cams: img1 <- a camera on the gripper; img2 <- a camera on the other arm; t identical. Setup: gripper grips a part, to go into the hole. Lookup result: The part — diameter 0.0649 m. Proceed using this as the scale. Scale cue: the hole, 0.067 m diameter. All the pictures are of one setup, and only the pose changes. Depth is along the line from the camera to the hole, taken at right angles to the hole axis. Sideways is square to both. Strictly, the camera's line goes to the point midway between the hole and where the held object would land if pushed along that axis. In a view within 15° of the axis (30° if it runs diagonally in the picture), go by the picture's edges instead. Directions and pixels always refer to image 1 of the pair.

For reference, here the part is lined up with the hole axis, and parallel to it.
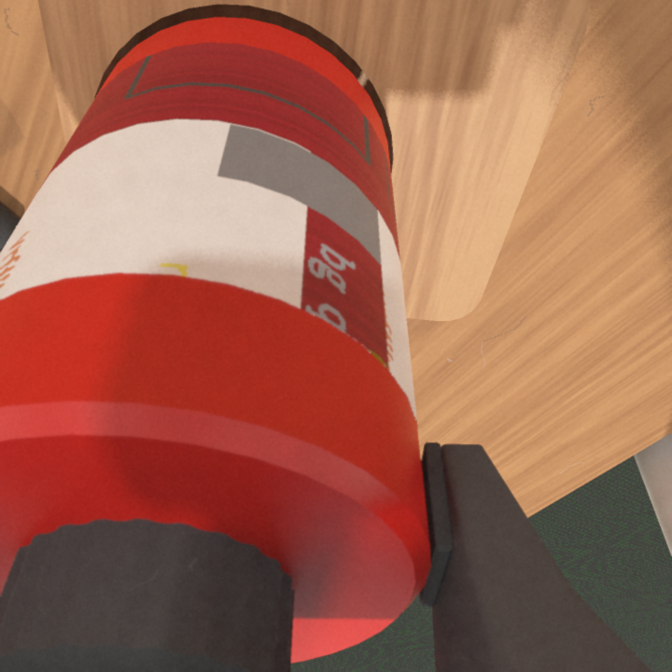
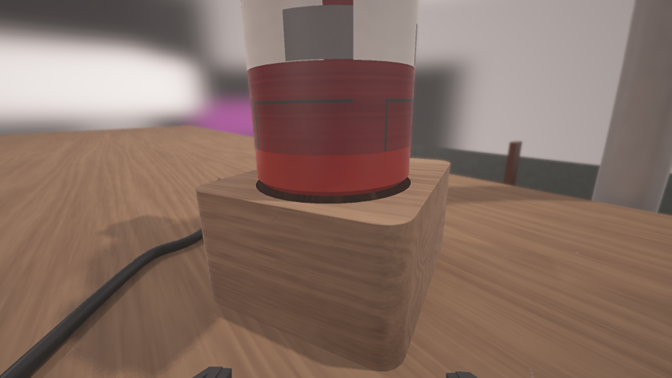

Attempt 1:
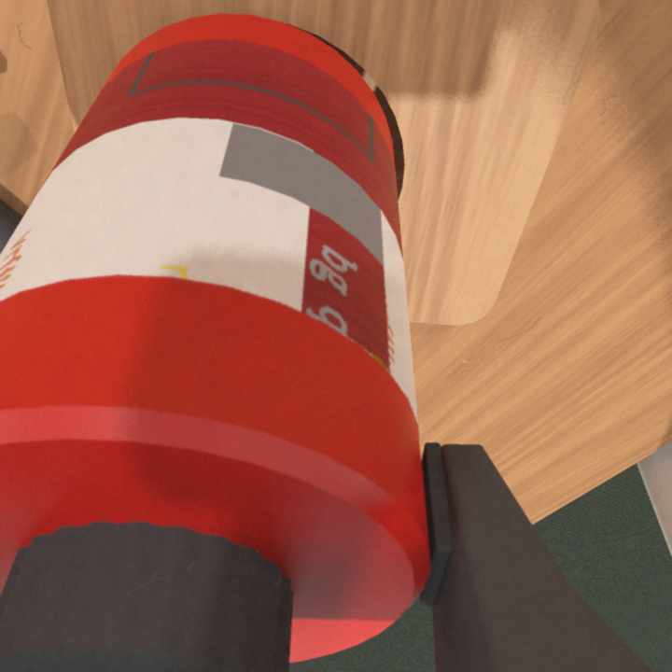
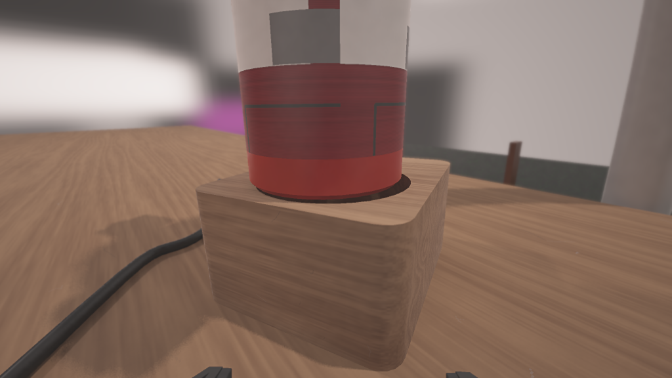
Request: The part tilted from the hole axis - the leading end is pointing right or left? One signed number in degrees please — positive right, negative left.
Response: 0
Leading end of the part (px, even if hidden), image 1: [247, 164]
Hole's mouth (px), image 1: [256, 173]
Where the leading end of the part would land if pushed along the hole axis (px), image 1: [248, 162]
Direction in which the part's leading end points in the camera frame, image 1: [0.02, -0.72, 0.70]

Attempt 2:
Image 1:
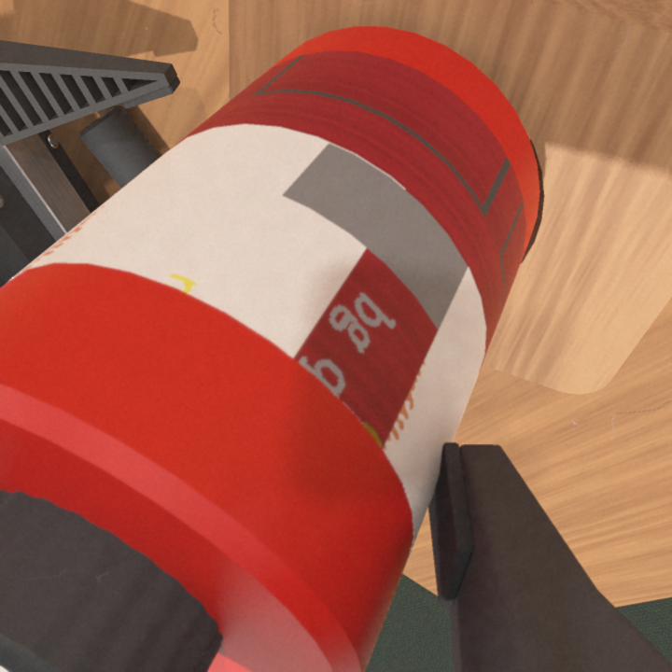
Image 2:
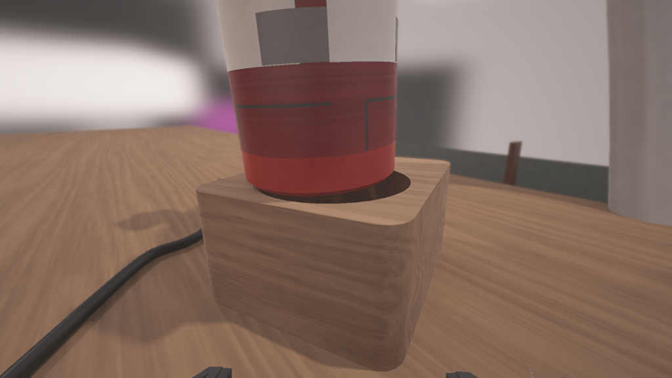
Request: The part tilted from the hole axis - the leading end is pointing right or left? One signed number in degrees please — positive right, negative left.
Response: 4
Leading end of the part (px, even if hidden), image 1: [386, 181]
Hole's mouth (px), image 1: [389, 196]
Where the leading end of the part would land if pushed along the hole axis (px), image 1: [390, 173]
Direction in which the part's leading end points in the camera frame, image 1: [0.41, -0.65, 0.64]

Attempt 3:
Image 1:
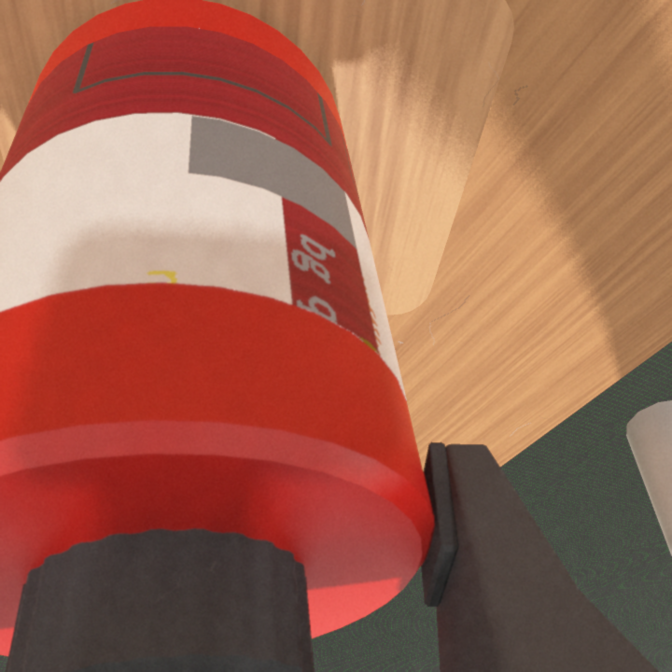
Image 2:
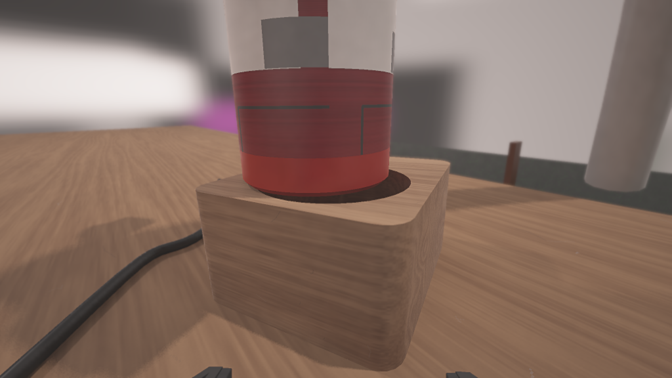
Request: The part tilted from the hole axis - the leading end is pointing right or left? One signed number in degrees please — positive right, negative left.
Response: 0
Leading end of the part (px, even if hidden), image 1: [194, 151]
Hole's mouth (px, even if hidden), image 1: [194, 184]
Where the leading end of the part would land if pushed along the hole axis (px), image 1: [194, 150]
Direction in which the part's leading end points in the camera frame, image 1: [-0.12, -0.74, 0.66]

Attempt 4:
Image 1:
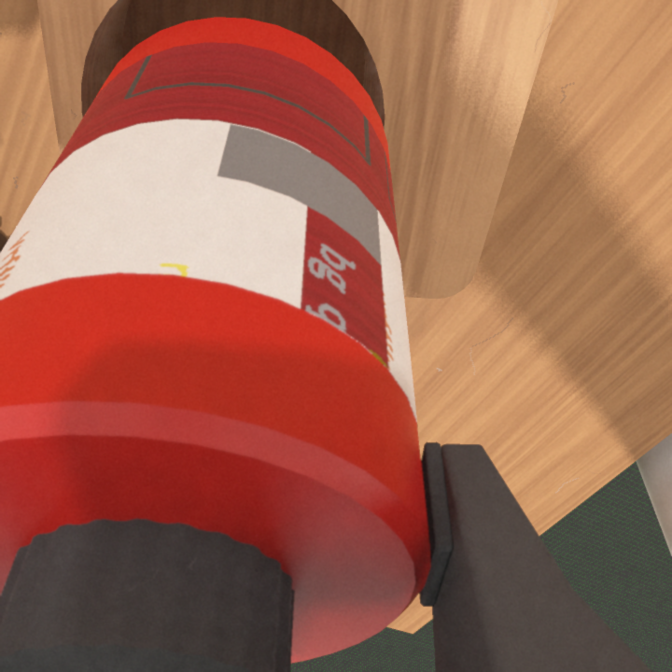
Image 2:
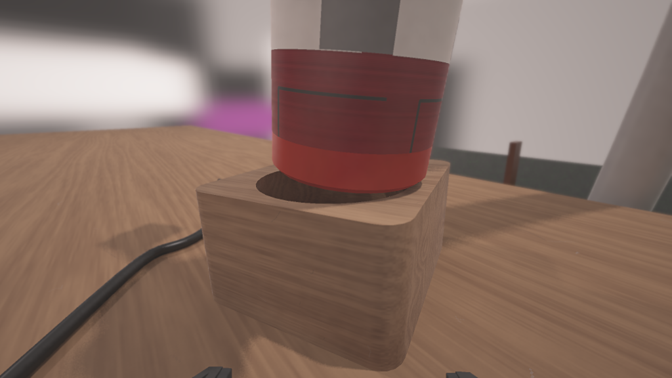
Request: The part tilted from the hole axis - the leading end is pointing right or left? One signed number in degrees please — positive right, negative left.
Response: 2
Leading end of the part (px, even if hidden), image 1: [243, 167]
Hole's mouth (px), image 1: [236, 127]
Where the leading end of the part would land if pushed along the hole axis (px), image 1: [245, 156]
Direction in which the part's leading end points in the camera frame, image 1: [0.01, -0.71, 0.70]
